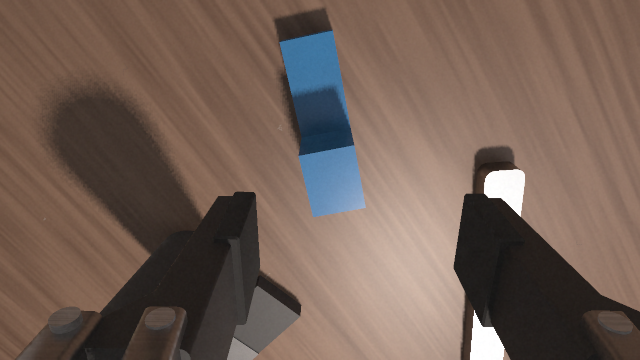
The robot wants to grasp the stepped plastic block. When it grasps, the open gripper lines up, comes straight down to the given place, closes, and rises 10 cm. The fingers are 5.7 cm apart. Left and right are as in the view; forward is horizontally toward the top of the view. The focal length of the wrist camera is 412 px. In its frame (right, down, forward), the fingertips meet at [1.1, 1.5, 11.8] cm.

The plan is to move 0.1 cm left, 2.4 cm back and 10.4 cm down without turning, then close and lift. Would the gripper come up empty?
No

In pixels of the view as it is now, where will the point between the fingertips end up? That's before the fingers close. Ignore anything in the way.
[340, 173]

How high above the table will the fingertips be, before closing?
2.8 cm

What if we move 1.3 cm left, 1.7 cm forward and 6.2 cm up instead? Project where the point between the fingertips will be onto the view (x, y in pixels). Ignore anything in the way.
[299, 358]

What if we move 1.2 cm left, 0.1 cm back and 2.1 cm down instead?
[317, 200]

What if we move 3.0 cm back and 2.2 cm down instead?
[350, 273]

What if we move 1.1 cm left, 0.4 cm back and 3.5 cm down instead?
[321, 193]

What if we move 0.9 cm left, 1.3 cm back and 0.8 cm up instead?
[326, 286]

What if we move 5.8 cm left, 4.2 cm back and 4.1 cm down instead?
[207, 270]

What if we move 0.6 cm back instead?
[357, 249]
